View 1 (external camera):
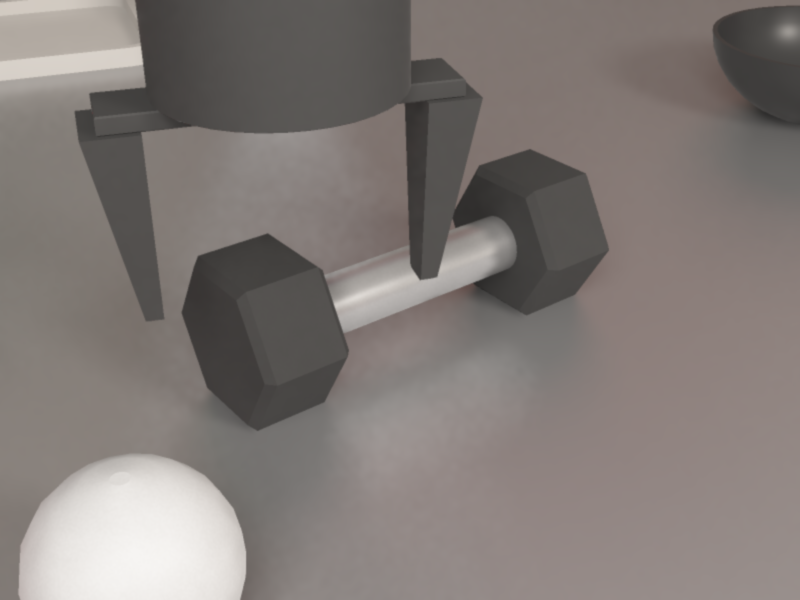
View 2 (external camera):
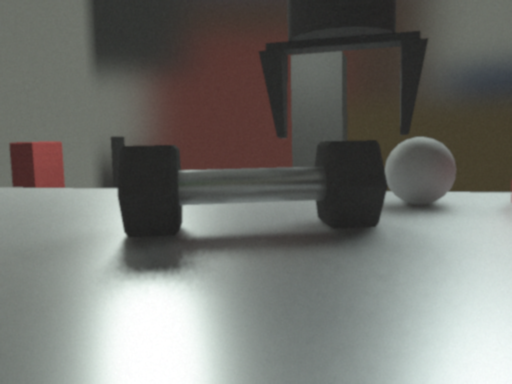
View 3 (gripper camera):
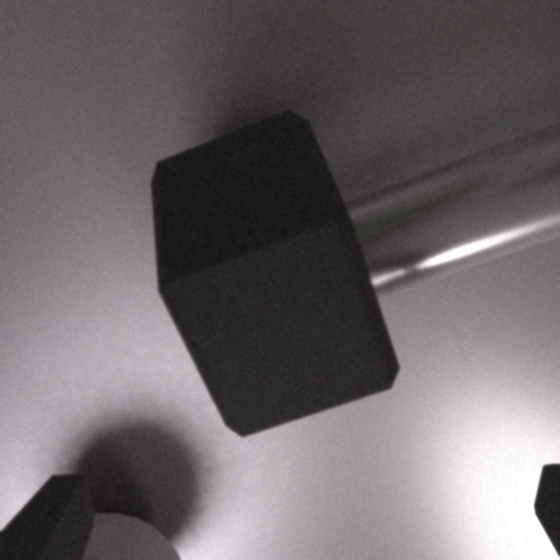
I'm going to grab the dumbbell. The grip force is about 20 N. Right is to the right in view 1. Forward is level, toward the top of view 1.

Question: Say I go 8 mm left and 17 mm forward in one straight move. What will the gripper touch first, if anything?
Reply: Nothing
